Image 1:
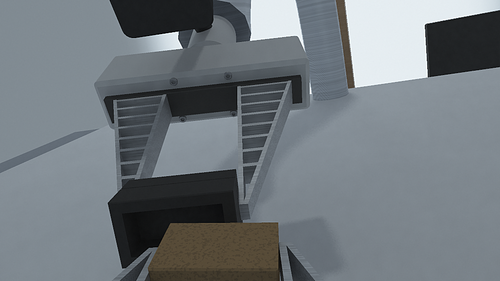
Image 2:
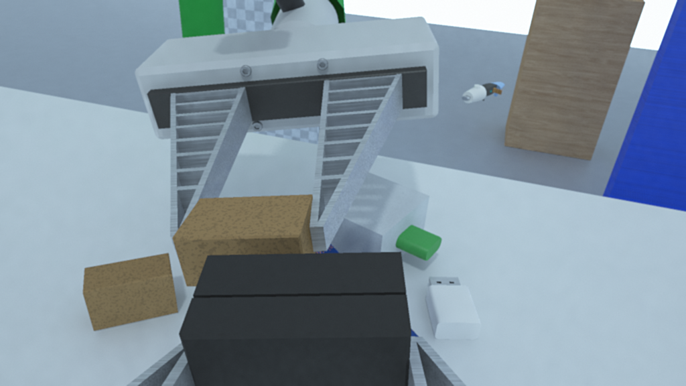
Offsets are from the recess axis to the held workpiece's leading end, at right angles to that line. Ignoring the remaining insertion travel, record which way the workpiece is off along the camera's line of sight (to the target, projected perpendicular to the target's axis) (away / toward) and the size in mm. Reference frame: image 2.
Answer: Away, 4.7 mm
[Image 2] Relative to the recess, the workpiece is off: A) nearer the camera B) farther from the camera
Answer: B
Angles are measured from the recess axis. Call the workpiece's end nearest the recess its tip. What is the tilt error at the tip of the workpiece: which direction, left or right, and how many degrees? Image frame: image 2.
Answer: Left, 5°
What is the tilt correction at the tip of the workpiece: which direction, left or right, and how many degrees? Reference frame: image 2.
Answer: Right, 5°
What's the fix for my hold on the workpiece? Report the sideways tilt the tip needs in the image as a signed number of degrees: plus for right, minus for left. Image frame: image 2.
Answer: 5°
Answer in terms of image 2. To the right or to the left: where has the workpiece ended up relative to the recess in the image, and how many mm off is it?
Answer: To the left, 18.1 mm
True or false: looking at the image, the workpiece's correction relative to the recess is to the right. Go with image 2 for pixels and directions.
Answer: True
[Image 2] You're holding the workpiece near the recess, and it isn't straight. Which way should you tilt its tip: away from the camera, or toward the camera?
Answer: away
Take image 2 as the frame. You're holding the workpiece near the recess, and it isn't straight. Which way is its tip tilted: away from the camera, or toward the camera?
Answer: toward
